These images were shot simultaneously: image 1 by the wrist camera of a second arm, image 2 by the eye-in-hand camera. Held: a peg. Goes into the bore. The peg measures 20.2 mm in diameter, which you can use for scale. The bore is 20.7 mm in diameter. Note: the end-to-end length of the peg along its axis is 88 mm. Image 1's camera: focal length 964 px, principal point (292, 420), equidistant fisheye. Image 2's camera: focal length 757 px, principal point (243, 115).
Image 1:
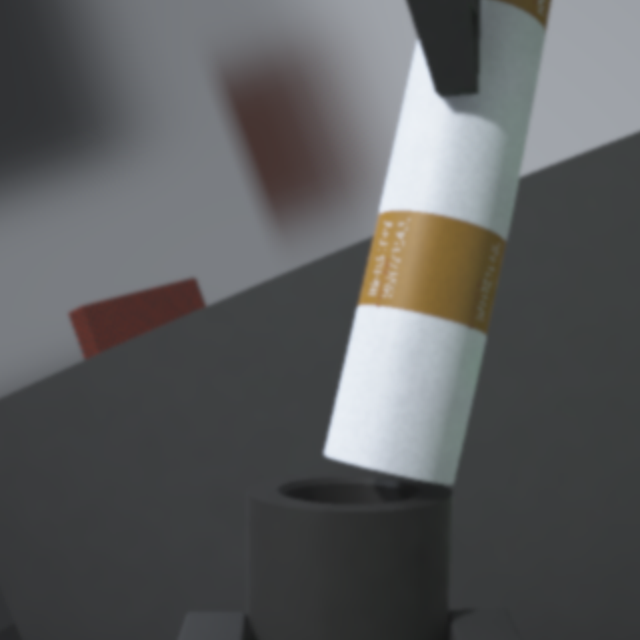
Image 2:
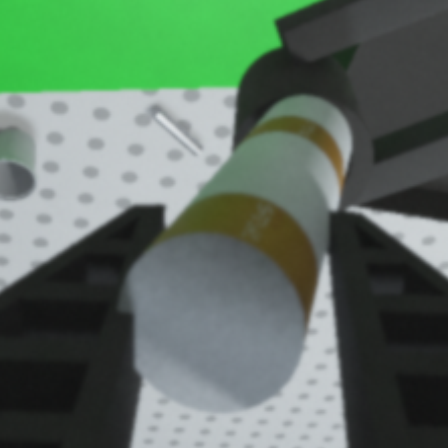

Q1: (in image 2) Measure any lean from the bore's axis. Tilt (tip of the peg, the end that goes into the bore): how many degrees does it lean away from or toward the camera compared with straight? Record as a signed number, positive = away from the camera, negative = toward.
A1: 12°
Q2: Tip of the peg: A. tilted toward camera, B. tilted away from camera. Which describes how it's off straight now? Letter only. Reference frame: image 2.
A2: B
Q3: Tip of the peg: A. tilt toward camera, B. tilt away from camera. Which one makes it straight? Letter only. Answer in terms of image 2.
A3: A
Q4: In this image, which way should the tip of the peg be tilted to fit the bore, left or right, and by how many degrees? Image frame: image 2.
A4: Left, 8 degrees
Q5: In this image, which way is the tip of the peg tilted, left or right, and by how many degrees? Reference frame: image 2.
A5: Right, 8 degrees
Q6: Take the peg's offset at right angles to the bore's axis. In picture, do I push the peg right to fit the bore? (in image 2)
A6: No
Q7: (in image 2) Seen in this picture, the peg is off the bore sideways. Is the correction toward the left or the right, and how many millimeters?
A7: Toward the left, 1.1 mm
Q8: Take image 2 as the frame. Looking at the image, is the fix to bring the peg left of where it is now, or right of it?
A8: The fix is to bring it left.
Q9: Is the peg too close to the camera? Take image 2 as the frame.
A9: Yes.
